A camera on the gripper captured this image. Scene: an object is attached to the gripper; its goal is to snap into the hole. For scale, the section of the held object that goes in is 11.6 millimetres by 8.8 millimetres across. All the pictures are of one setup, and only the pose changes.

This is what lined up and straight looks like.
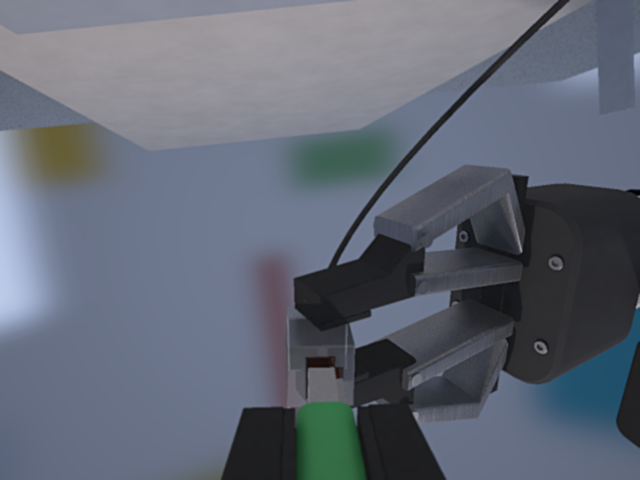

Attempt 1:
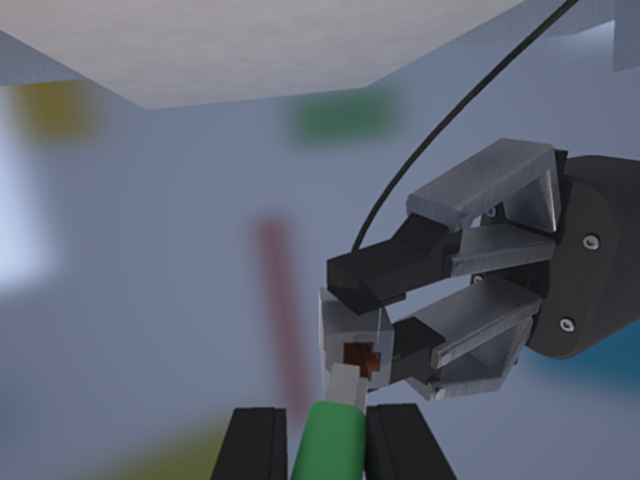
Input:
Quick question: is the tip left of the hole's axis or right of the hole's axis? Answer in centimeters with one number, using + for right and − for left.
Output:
-0.40

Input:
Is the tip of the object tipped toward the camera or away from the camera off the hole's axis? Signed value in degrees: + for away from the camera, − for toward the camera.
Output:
3

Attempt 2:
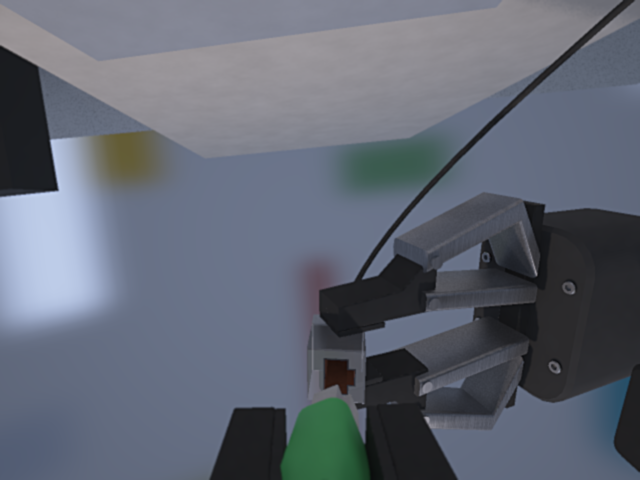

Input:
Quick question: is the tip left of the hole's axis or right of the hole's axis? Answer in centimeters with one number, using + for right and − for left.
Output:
0.01

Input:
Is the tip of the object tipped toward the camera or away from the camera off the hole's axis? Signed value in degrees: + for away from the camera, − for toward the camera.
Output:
18

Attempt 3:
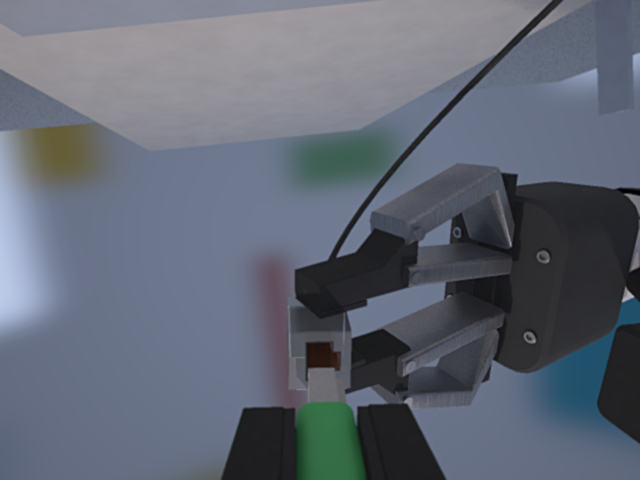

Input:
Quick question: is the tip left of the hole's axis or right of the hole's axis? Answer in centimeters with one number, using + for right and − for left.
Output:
-0.01

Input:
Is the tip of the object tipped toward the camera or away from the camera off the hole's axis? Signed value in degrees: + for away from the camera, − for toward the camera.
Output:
0

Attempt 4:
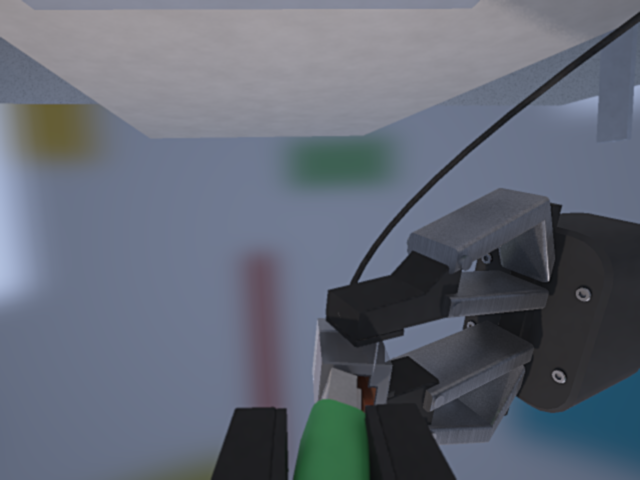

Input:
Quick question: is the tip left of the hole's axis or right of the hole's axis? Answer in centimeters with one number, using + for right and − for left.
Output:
-0.38

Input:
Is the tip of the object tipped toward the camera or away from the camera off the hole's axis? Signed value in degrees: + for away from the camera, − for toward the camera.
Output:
4

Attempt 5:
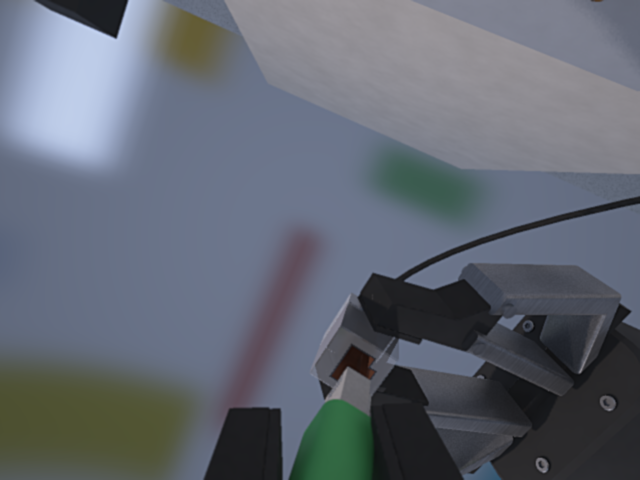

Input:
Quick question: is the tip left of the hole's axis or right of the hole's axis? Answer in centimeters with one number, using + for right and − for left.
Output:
0.01

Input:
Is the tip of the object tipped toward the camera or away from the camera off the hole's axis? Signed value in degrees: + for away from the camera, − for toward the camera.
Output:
0

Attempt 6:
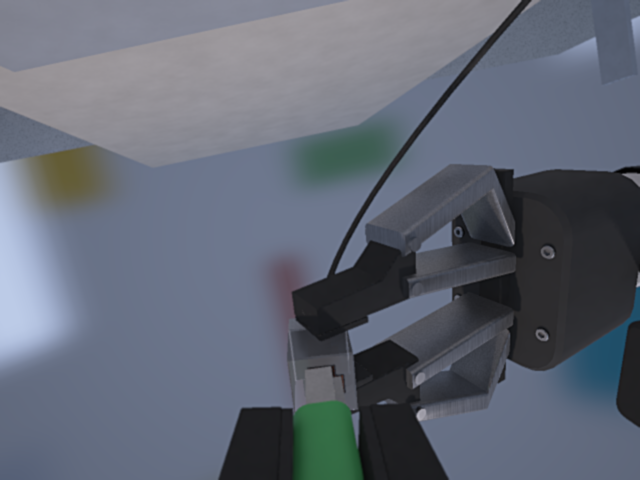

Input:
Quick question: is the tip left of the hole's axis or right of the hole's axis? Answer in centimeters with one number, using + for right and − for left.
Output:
-0.07

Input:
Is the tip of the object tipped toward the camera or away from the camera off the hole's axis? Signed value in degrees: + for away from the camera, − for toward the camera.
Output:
0

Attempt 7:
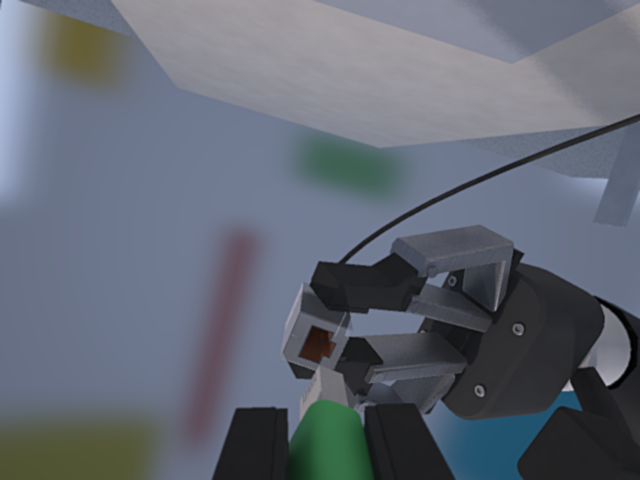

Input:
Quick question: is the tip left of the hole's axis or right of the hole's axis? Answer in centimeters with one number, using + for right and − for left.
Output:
0.16

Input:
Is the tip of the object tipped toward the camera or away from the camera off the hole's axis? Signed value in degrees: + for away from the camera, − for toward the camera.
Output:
1
